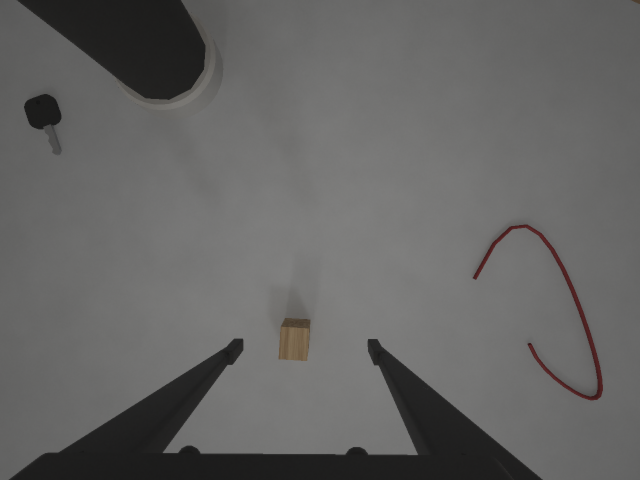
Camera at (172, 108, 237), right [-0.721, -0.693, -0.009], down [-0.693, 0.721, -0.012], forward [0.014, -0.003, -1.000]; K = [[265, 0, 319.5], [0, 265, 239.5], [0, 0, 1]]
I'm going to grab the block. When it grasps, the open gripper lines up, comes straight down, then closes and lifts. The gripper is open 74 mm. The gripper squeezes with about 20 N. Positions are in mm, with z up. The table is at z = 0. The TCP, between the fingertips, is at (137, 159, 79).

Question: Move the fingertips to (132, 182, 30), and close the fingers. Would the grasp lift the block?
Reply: No

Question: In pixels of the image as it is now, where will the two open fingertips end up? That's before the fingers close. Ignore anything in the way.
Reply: (246, 346) and (341, 347)

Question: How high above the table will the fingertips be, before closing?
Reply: 30 mm

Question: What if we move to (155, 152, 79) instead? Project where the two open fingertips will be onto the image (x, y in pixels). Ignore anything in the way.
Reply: (230, 315) and (353, 315)

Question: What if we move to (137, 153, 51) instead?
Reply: (260, 324) and (366, 324)

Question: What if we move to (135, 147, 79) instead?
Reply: (260, 332) and (384, 333)

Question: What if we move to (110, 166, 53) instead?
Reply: (274, 364) and (381, 365)

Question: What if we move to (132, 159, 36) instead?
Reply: (264, 327) and (362, 327)

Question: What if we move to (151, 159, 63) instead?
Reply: (234, 319) and (347, 320)

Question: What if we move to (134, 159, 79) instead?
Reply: (247, 348) and (371, 348)

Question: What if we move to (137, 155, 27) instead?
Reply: (265, 316) and (359, 316)
